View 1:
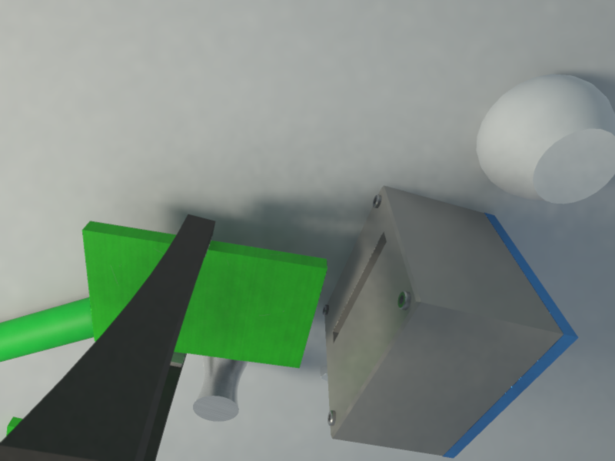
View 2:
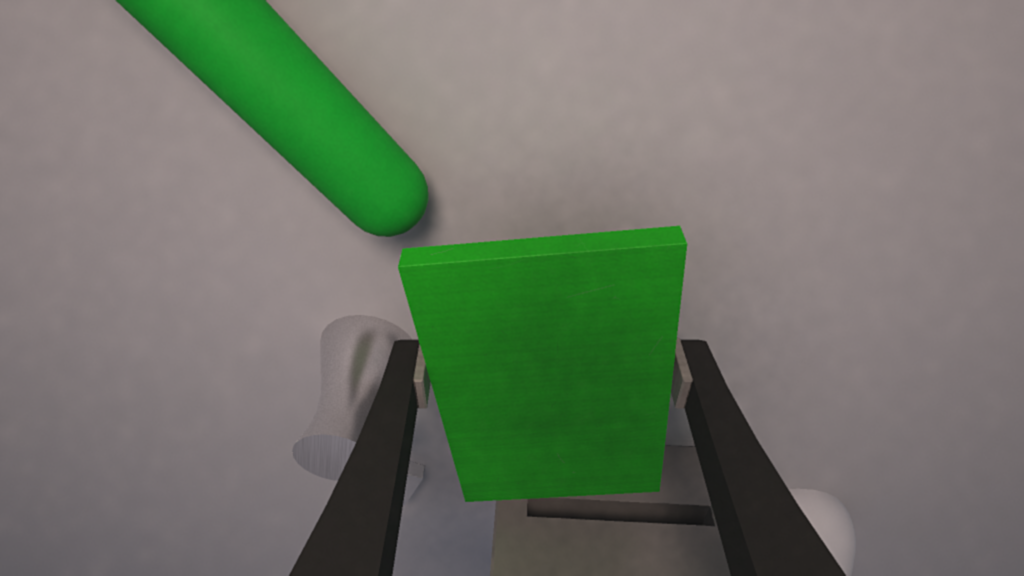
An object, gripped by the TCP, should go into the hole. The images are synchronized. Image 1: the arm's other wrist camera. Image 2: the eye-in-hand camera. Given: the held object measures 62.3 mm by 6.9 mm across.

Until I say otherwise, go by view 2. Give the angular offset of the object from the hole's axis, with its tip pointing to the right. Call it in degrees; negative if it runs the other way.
6
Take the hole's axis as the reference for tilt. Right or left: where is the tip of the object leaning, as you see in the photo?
right
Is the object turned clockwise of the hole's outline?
No.
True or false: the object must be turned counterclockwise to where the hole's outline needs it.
False
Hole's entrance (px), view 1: (356, 291)
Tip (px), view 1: (312, 317)
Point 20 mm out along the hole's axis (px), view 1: (312, 281)
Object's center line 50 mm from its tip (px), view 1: (202, 301)
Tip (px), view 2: (560, 487)
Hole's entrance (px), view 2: (619, 510)
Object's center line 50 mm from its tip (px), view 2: (551, 387)
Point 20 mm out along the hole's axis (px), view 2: (626, 479)
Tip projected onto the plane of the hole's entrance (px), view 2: (558, 508)
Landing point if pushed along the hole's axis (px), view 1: (340, 323)
